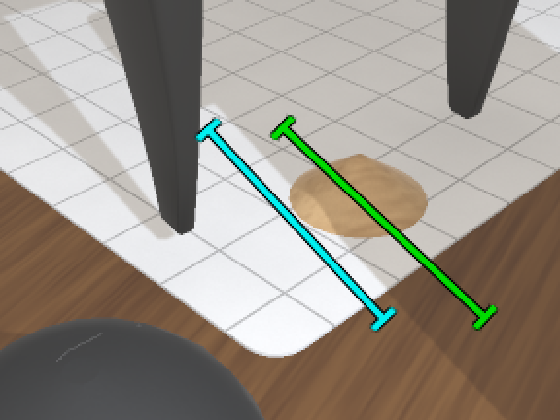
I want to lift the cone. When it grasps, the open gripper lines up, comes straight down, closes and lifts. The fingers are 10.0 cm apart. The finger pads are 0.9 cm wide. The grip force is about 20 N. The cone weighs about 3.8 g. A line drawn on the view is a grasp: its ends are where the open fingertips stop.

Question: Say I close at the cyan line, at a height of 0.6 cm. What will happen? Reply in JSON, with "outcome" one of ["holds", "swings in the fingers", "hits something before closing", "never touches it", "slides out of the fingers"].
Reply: {"outcome": "never touches it"}
